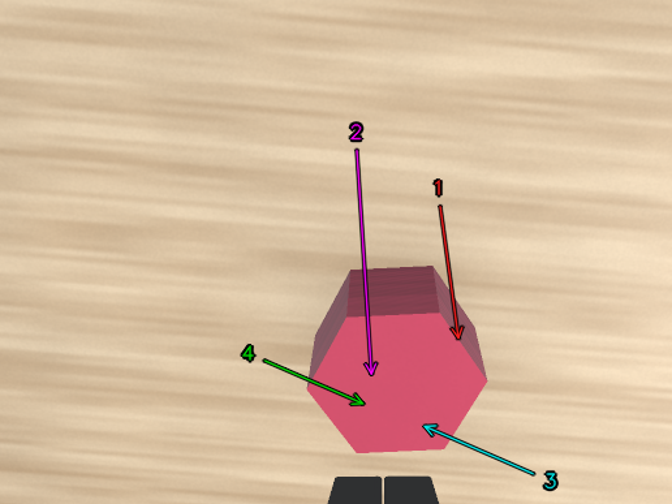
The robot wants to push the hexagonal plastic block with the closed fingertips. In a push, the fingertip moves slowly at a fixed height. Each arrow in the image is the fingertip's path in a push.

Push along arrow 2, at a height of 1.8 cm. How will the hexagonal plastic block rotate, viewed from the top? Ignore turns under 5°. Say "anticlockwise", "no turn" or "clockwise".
anticlockwise
